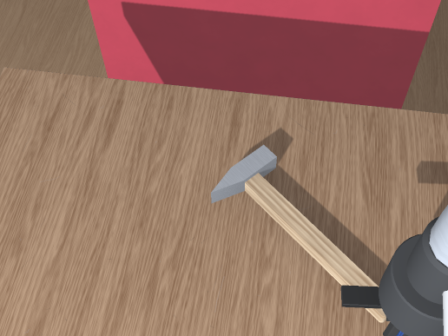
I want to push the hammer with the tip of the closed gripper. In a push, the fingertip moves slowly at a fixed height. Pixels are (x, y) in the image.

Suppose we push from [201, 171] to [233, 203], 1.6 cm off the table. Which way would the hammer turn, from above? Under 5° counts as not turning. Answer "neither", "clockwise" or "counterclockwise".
counterclockwise
